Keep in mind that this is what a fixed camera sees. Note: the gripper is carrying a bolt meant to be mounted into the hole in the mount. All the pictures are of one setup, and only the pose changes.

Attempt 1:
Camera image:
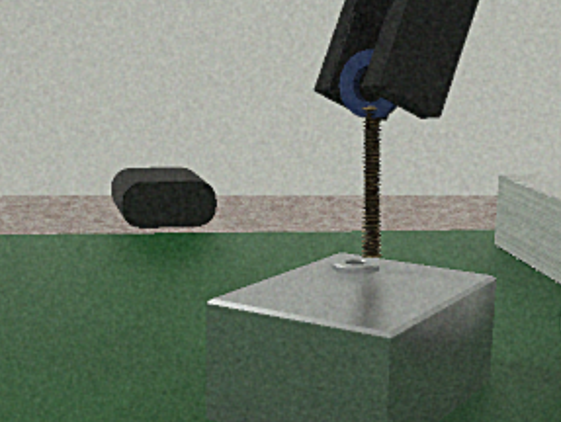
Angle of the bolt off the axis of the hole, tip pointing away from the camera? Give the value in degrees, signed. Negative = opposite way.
-7

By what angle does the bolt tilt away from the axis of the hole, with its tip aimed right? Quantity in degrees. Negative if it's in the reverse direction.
2
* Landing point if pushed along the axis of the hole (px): (371, 265)
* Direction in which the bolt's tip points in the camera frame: [0.00, 0.99, 0.10]
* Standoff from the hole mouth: 2.0 mm

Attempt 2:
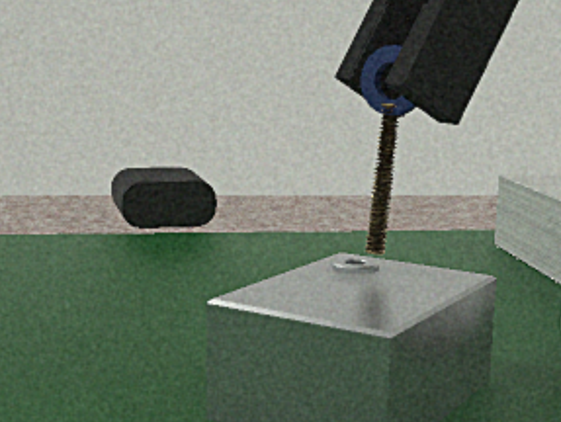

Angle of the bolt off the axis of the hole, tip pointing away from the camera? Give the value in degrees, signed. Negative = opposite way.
-3

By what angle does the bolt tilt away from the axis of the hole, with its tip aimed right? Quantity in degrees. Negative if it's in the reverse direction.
-4
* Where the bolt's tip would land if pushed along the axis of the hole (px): (374, 265)
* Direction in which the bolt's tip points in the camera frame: [-0.11, 0.98, 0.17]
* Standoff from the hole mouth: 3.0 mm

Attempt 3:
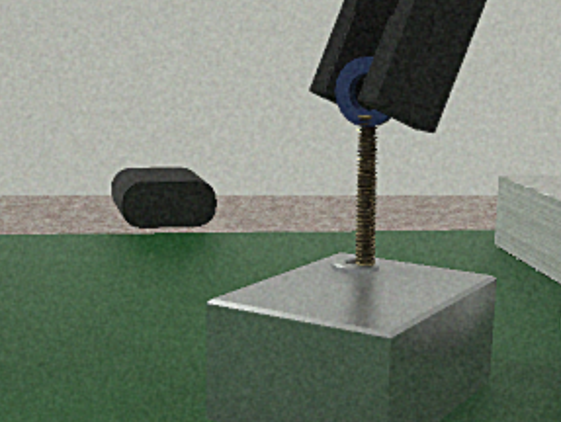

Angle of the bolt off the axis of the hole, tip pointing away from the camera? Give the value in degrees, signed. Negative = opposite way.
-1

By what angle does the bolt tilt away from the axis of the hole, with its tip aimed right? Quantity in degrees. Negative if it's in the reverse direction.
1
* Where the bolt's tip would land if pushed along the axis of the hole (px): (365, 265)
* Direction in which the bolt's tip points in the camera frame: [-0.02, 0.98, 0.20]
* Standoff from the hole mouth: 0.2 mm
